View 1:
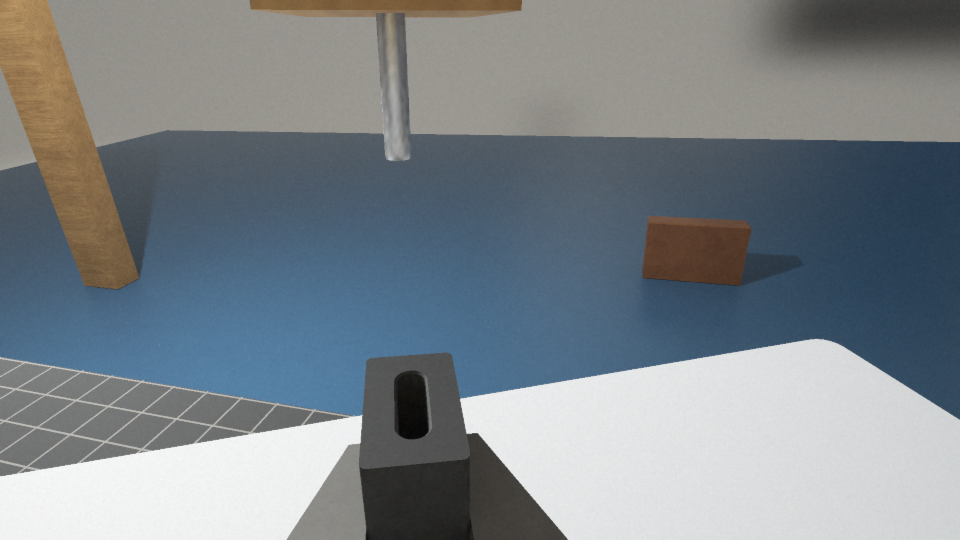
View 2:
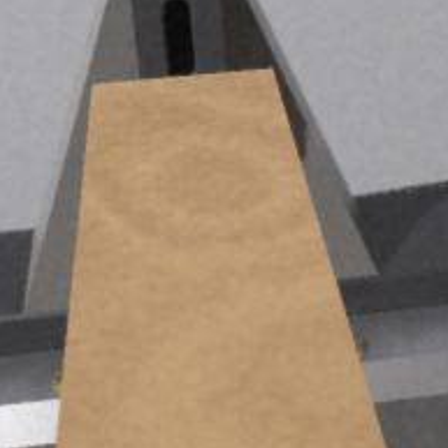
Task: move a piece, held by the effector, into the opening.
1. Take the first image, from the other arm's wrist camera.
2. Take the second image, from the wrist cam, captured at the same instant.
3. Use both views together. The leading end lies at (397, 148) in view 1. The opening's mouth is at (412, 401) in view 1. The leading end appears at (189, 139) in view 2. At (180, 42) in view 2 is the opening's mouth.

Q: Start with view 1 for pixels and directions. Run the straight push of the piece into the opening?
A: Yes. It's lined up and straight, so push it straight in.
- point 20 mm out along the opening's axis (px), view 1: (401, 212)
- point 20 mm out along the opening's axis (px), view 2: (187, 115)
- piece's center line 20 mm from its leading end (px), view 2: (199, 246)
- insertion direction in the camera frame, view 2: [-0.16, -0.42, 0.89]
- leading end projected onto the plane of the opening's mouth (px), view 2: (180, 42)
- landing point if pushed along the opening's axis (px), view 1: (412, 401)
